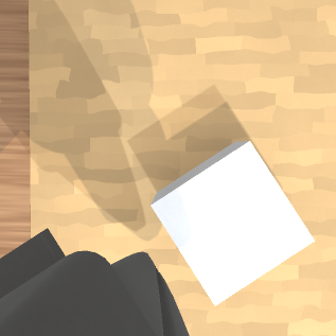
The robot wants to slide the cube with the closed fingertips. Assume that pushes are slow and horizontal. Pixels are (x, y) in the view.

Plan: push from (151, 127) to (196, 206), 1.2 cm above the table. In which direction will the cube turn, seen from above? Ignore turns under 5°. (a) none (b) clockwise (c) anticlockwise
c

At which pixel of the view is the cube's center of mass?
(226, 213)

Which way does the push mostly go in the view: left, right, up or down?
down
